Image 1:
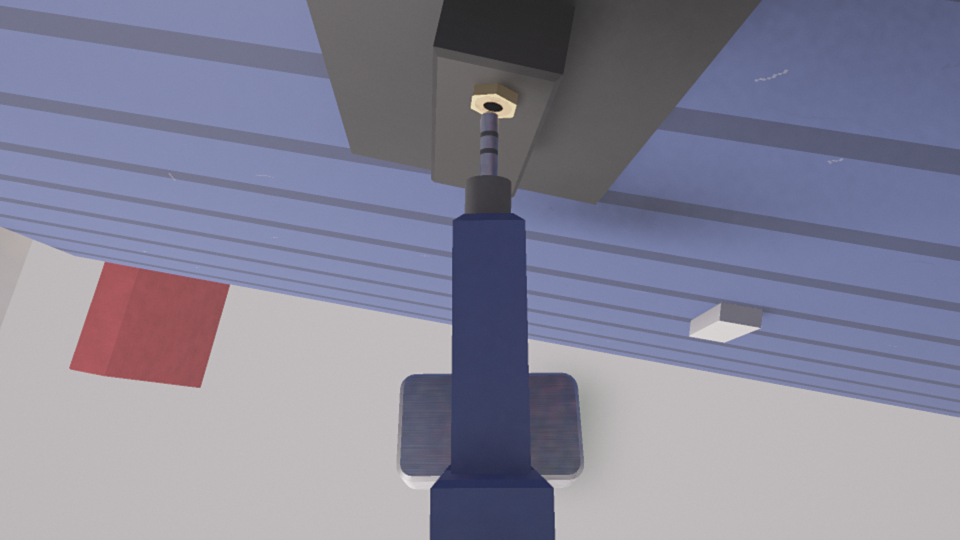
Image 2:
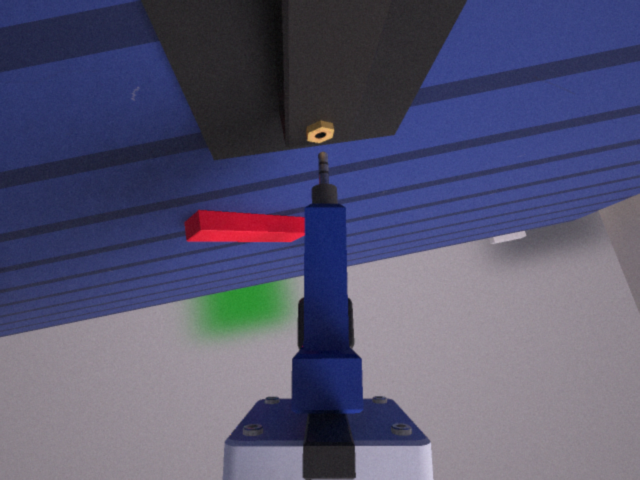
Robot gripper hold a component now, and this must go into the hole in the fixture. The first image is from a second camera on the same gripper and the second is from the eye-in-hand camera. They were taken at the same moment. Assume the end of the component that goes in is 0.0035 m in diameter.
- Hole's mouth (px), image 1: (493, 106)
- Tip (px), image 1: (489, 113)
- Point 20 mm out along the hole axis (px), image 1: (474, 197)
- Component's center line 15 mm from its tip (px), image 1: (488, 187)
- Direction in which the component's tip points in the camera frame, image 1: [0.02, -0.99, 0.16]
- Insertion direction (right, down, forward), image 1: [0.19, -0.96, 0.22]
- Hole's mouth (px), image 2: (320, 135)
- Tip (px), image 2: (322, 153)
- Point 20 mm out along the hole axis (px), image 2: (332, 188)
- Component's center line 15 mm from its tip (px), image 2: (324, 191)
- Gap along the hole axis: 4.3 mm
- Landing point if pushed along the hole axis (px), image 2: (320, 142)
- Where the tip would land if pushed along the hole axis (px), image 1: (493, 93)
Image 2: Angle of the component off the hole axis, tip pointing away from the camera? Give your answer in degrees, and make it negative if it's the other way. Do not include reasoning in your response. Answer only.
4.8
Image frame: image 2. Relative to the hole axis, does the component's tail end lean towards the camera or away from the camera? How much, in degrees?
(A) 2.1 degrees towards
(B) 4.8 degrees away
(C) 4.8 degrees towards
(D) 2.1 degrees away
C
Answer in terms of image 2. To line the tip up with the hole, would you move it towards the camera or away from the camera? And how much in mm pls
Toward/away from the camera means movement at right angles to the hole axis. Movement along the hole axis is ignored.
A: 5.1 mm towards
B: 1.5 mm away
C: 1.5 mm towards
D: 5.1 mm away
A
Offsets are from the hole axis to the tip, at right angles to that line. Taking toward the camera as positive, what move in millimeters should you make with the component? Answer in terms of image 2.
5.1 mm
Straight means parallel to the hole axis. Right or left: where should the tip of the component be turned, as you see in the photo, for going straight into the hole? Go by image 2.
left
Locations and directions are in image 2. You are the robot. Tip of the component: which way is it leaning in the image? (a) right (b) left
a
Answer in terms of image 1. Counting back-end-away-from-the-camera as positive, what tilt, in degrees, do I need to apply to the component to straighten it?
-3.0 degrees
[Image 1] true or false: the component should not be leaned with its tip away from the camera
false
